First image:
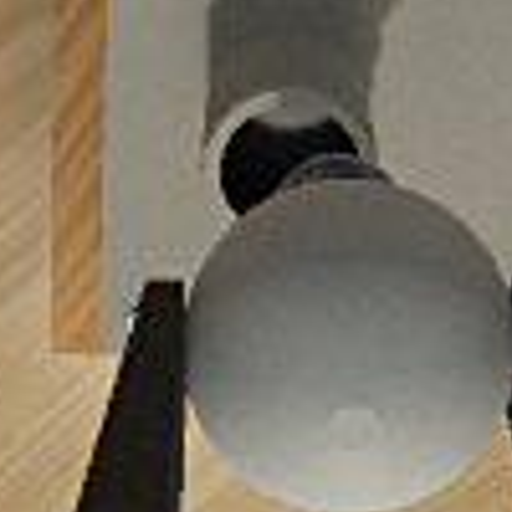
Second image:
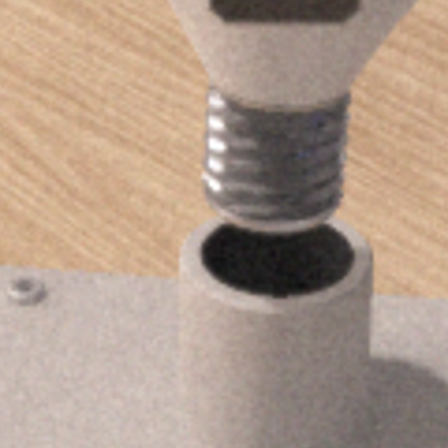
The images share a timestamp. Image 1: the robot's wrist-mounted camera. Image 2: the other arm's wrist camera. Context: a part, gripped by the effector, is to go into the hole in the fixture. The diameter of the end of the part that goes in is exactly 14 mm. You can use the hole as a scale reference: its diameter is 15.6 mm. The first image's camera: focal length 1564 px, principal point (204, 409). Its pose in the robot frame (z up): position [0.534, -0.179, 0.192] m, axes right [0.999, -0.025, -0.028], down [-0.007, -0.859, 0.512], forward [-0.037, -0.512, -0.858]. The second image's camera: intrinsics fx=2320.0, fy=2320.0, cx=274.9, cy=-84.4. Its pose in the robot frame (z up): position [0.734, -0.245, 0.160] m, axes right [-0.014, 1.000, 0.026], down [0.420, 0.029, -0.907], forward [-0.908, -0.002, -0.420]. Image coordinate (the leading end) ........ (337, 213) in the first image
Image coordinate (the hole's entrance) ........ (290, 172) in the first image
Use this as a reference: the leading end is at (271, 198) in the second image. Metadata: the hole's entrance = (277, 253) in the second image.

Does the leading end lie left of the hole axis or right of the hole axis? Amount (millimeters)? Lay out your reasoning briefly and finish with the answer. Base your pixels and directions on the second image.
Leading end at (271, 198), hole at (277, 253)
Gap along the axis ≈ 9.4 mm
Pushed straight in, it lands at (269, 280)
Its miss has a component of 6.8 px left
Scale that way ≈ 10.06 px/mm
Offset = 6.8 / 10.06 = 0.7 mm
Answer: 0.7 mm left
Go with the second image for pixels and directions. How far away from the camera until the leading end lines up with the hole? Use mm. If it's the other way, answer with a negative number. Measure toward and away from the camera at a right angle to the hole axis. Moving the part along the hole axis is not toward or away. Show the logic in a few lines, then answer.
The second image: leading end at (271, 198), hole at (277, 253)
The first image: leading end at (337, 213), hole at (290, 172)
Let g be the gap along the axis, d the offset away from the second image's camera, and s the offset to the right in the second image
s ≈ -0.7 mm
In the second image it looks 5.3 mm out along the axis: 0.84 g + 0.55 d = 5.3
In the first image it looks 4.7 mm across the axis (right is positive): -1.0 d + 0.05 s = 4.7
Solving: g = 9.4 mm, d = -4.7 mm
Answer: +4.7
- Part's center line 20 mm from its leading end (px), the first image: (343, 293)
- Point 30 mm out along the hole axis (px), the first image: (296, 297)
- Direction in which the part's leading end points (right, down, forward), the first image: [0.05, -0.48, 0.88]
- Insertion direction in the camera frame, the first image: [0.03, -0.51, 0.86]
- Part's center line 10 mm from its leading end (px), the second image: (278, 107)
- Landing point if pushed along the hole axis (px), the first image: (333, 178)
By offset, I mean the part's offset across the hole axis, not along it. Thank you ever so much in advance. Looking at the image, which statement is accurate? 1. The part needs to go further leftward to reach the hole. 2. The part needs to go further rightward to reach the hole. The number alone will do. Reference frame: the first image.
1
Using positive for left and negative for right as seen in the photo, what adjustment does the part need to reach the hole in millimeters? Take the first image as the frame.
+4.7 mm
